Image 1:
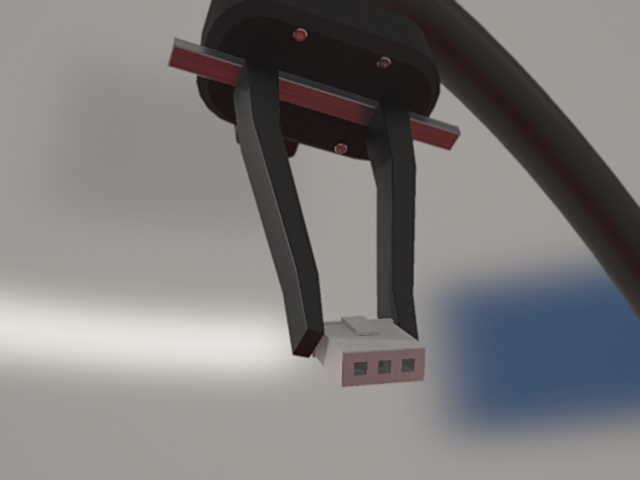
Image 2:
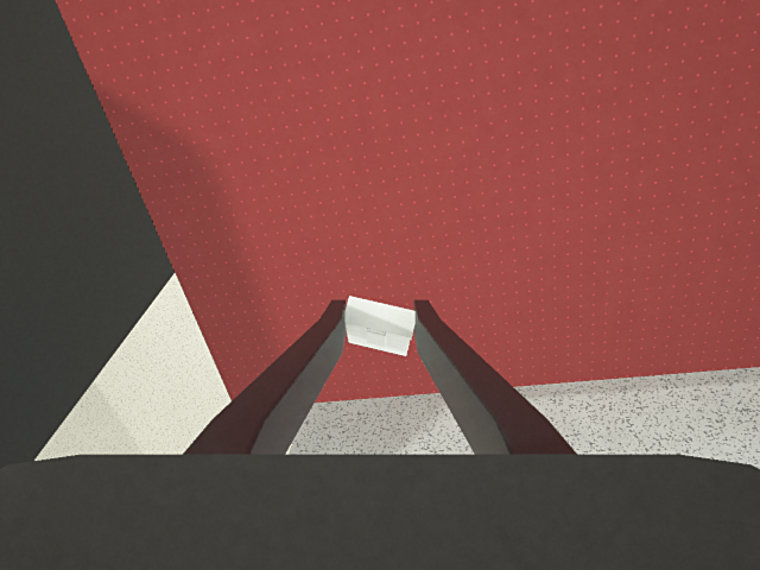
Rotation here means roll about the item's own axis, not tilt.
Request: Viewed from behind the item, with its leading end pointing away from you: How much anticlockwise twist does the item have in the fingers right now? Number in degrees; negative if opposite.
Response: -14
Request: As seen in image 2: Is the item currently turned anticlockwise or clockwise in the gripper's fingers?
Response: Clockwise
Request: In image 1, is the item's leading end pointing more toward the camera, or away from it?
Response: Toward
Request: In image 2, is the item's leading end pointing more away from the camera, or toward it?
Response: Away
